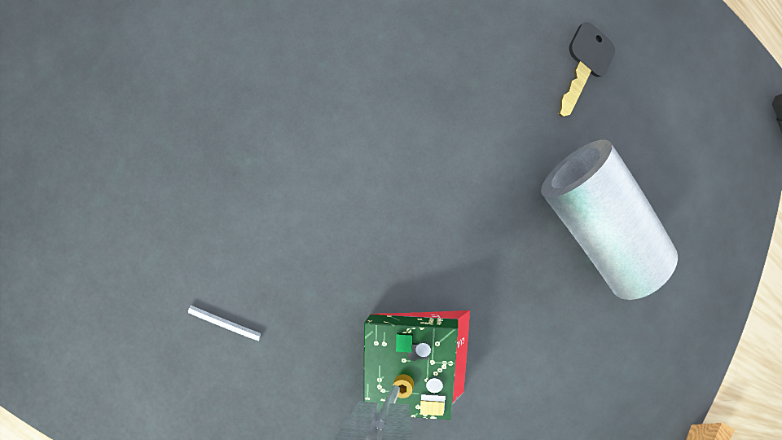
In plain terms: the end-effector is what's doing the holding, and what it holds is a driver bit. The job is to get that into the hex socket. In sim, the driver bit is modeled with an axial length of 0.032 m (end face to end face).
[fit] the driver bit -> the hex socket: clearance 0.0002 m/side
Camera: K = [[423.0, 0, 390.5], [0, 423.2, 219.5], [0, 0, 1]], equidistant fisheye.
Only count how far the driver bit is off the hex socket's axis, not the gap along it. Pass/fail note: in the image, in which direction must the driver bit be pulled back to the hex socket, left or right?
Right

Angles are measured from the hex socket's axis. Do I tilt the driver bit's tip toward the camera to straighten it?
Yes.

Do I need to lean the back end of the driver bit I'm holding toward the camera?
No.

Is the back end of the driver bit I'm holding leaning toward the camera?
Yes.

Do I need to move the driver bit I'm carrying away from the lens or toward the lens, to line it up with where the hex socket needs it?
I need to move it away from the lens.

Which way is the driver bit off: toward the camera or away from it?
Toward the camera, 2 mm.
